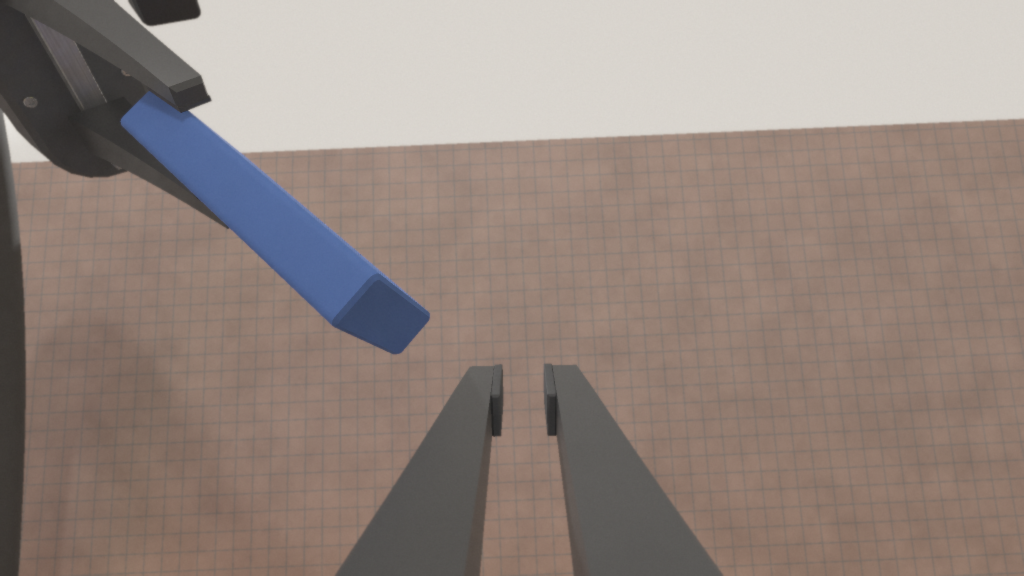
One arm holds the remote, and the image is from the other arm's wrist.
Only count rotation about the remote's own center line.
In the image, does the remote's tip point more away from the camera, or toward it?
Toward
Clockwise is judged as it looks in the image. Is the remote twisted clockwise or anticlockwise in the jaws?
Anticlockwise
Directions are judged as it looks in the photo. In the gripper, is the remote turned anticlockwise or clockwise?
Anticlockwise
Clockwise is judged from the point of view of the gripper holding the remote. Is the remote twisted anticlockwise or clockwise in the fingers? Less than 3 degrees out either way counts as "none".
Clockwise
